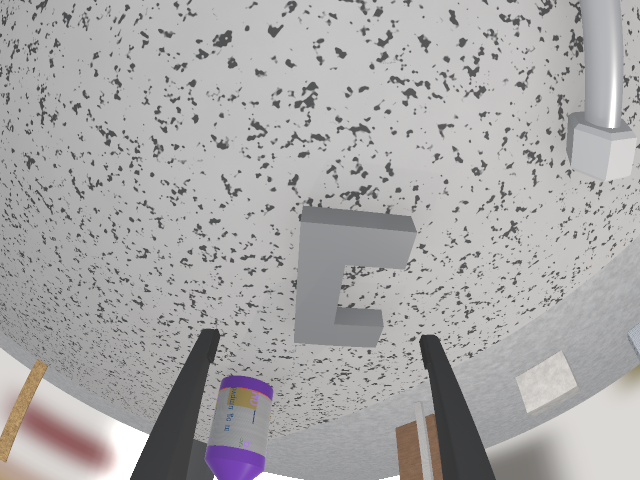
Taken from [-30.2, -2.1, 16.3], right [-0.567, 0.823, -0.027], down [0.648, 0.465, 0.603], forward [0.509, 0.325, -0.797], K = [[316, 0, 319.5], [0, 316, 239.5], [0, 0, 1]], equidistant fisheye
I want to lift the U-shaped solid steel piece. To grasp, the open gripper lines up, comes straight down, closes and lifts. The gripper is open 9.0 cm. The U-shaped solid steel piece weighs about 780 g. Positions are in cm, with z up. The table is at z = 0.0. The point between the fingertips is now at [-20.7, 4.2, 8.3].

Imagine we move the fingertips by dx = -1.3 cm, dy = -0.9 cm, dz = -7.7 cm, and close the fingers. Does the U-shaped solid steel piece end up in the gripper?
No

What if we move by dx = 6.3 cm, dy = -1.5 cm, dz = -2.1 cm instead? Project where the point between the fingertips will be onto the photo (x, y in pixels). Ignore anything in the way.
[239, 346]

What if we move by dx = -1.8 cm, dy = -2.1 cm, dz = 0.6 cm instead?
[300, 307]
